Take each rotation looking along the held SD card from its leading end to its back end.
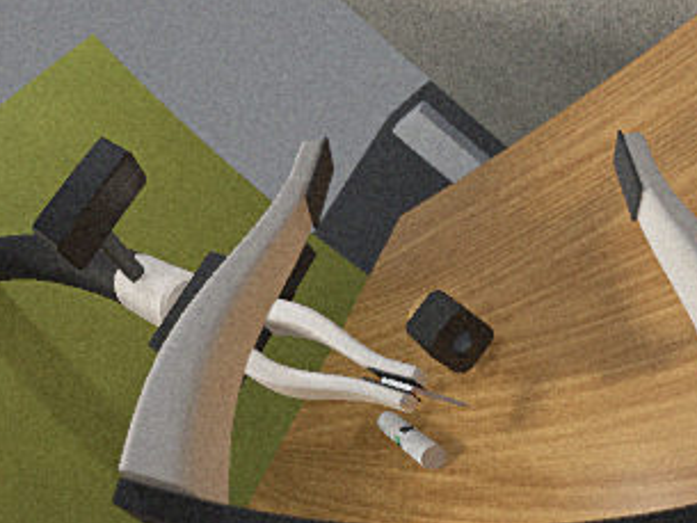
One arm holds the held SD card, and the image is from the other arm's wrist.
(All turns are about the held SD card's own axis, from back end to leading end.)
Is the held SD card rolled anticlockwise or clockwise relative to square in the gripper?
Anticlockwise

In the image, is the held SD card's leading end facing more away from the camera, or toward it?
Toward

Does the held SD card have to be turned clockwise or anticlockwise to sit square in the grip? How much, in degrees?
9° clockwise
